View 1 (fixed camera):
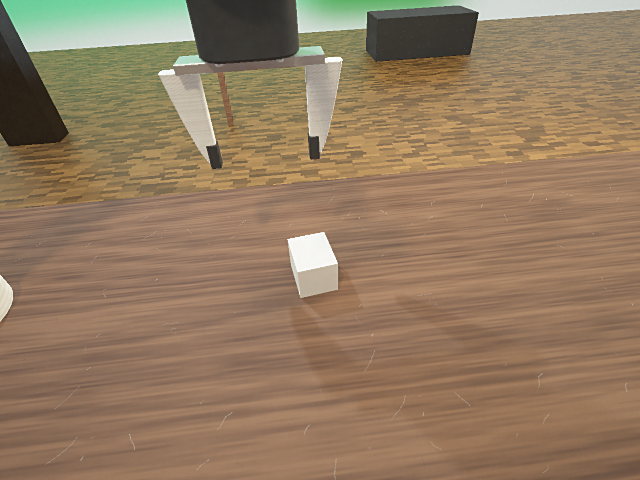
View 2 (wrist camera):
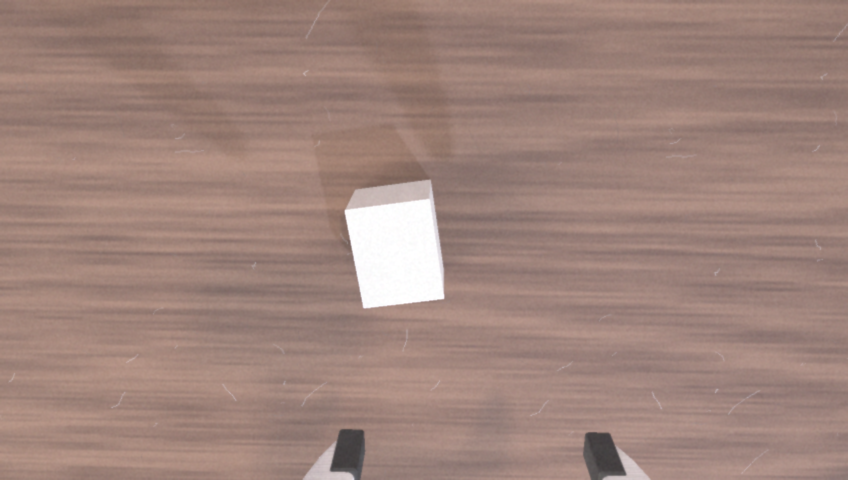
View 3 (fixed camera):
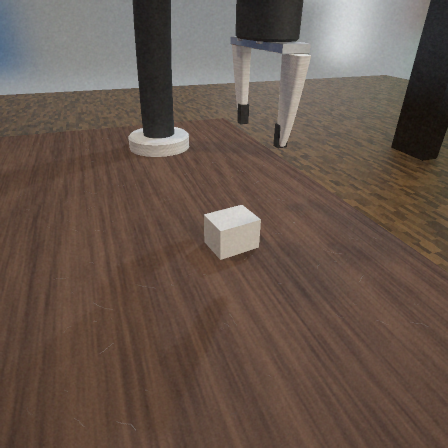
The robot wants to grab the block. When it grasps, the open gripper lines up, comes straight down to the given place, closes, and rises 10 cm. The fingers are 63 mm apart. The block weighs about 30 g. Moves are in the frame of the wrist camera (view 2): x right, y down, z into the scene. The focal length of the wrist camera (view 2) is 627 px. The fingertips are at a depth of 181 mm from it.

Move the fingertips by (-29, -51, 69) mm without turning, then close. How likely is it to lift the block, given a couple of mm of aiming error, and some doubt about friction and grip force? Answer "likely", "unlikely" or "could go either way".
likely
